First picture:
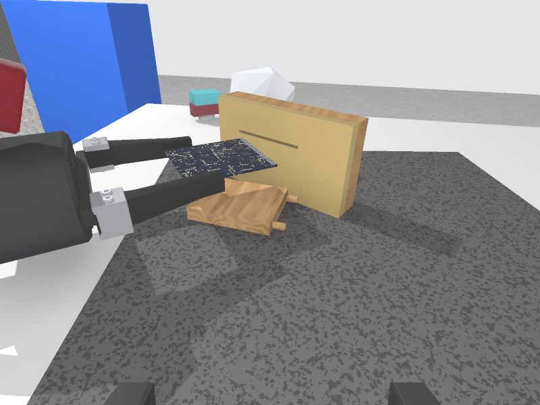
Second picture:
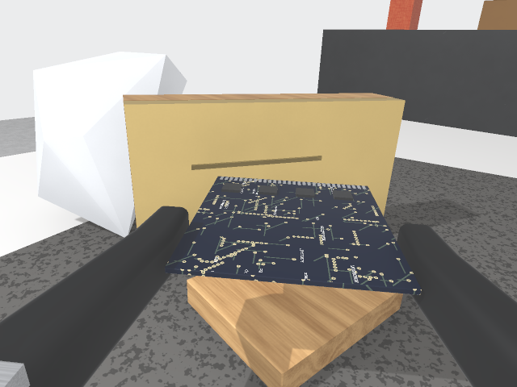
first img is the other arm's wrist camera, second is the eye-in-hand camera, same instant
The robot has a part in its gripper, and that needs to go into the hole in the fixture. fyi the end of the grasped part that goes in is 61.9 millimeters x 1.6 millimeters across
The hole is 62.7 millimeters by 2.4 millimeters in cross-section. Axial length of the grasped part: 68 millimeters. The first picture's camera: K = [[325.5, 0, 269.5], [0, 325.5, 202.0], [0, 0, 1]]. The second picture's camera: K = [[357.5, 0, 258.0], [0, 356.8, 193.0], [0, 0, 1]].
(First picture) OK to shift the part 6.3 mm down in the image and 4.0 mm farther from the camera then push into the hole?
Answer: Not yet. That move goes the wrong way. Swing the part's rear end 13° down in the image and 22° closer to the camera, pivoting on its leading end. Move the part 6.3 mm up in the image and 4.0 mm farther from the camera. Then push it straight in.
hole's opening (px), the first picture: [266, 138]
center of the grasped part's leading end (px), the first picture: [258, 150]
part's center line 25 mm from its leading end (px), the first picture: [229, 156]
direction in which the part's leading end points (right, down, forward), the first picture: [0.88, -0.23, 0.42]
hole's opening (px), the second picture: [260, 162]
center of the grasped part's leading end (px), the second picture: [291, 182]
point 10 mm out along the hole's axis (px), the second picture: [268, 169]
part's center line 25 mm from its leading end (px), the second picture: [291, 207]
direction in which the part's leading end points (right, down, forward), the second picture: [0.09, -0.38, 0.92]
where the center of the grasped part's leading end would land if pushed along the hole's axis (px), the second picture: [274, 168]
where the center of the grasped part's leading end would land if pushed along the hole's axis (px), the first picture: [273, 144]
